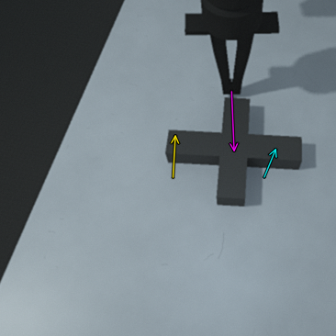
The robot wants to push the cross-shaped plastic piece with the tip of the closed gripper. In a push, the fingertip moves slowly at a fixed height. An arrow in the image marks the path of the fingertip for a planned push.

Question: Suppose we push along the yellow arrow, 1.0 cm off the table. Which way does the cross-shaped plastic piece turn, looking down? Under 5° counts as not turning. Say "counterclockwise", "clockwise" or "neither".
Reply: clockwise
